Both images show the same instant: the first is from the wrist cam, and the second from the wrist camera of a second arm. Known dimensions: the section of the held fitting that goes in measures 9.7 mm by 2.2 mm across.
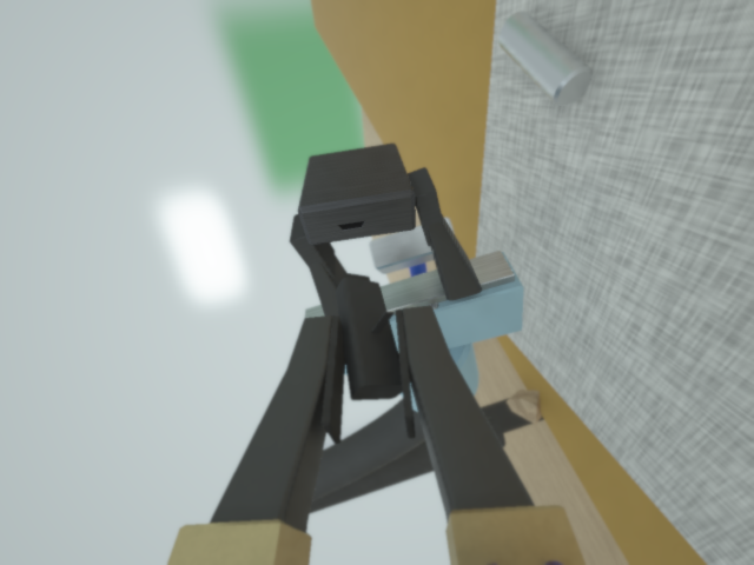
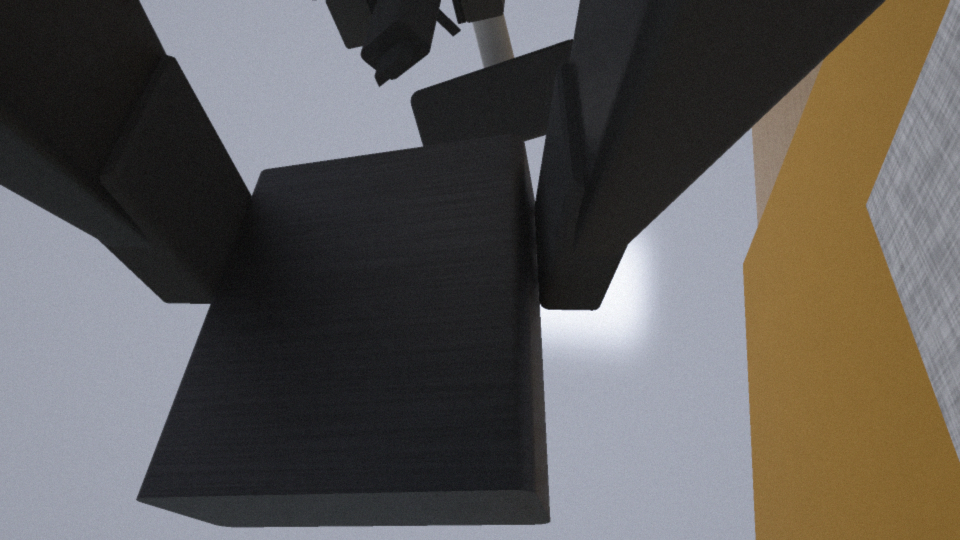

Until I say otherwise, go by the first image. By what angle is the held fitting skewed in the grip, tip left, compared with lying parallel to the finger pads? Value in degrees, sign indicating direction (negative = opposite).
+9

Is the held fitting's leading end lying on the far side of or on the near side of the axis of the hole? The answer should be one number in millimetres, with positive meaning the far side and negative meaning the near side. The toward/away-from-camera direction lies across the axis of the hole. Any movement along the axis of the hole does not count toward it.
+4.2

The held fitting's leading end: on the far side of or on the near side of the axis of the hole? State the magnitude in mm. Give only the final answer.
far side, 4.2 mm

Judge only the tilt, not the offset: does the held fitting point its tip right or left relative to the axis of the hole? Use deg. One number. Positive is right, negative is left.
-7

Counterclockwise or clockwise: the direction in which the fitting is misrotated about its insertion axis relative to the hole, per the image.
clockwise

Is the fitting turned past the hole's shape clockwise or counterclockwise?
clockwise

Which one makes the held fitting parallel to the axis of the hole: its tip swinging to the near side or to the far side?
far side

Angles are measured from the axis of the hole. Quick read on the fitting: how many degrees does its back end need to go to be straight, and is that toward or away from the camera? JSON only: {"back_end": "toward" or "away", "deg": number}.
{"back_end": "toward", "deg": 5}

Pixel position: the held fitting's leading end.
(355, 276)

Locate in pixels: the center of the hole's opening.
(351, 226)

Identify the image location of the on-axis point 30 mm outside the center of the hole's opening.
(354, 278)

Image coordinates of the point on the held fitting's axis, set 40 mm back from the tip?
(379, 391)

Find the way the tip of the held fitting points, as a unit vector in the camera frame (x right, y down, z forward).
[-0.20, -0.74, 0.65]

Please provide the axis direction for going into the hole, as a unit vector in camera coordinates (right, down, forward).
[-0.09, -0.68, 0.73]

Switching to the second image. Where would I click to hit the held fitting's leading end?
(389, 72)

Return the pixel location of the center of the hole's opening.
(381, 179)

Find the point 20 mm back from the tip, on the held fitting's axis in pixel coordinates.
(407, 5)

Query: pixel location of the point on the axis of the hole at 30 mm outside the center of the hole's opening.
(401, 73)

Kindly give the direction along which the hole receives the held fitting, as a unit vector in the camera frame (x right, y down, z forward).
[-0.03, 0.81, -0.58]

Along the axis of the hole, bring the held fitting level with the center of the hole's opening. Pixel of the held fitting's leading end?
(370, 161)

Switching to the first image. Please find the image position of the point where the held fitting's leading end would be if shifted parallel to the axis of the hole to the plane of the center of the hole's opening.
(353, 235)
